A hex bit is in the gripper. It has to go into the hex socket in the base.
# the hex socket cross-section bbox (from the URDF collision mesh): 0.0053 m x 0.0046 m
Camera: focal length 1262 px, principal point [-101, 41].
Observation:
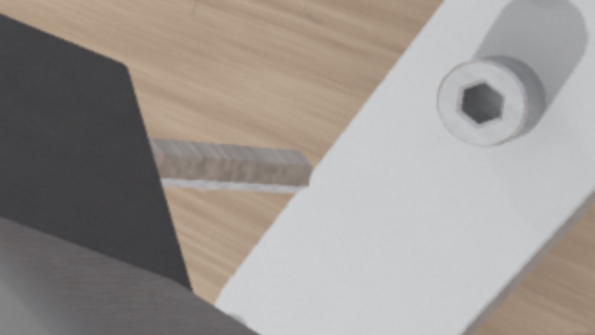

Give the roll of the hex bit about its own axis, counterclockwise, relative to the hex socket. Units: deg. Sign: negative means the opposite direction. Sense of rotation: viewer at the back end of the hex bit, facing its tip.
0.0

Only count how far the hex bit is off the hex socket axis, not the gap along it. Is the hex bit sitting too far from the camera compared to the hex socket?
Yes

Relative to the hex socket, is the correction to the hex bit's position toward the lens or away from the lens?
Toward the lens

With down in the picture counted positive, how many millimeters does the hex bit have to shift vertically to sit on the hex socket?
-1.2 mm

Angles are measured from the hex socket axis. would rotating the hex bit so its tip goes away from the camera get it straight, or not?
yes

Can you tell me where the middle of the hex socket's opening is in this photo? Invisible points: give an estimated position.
[480, 103]

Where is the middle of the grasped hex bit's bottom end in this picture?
[297, 171]

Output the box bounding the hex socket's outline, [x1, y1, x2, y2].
[459, 83, 500, 124]

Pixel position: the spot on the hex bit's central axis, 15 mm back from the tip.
[204, 165]

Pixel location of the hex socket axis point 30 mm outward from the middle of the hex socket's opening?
[377, 134]

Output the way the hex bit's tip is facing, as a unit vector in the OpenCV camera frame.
[0.82, 0.10, 0.56]

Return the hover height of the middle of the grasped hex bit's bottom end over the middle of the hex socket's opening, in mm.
29.0

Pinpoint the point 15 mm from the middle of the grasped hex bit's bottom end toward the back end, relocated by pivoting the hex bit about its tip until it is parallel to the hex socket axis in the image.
[229, 193]

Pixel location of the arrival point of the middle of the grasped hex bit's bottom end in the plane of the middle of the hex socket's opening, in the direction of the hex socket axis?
[402, 138]
